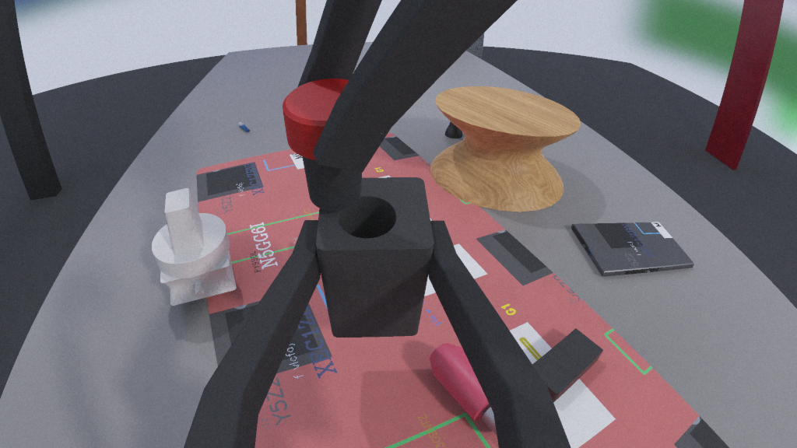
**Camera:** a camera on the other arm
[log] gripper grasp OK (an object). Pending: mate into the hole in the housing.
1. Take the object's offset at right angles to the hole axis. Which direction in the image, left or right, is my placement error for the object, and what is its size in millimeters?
Left, 9.8 mm
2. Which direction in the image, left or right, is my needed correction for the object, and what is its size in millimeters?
Right, 9.8 mm
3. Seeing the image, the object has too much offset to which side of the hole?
The left
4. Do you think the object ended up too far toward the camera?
No
